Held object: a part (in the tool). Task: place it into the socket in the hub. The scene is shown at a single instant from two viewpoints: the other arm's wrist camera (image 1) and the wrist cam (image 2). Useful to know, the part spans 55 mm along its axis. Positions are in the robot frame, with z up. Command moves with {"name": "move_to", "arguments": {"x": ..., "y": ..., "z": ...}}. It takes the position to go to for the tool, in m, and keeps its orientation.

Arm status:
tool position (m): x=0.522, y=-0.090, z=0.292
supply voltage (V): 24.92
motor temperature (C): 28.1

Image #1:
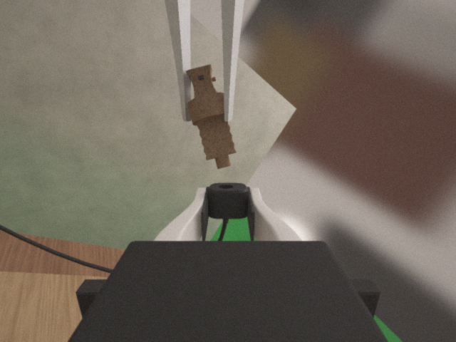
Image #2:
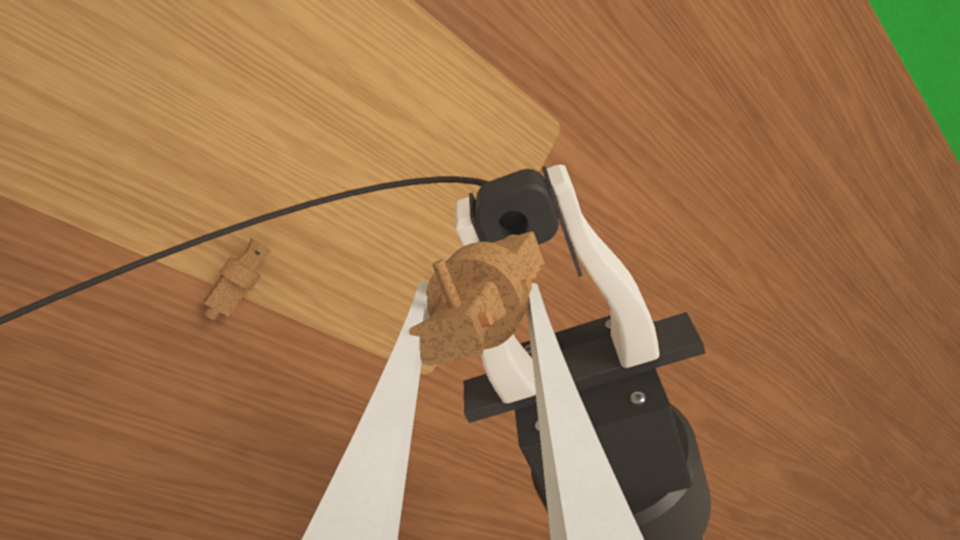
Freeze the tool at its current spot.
{"name": "move_to", "arguments": {"x": 0.522, "y": -0.090, "z": 0.292}}
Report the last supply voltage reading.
24.92 V
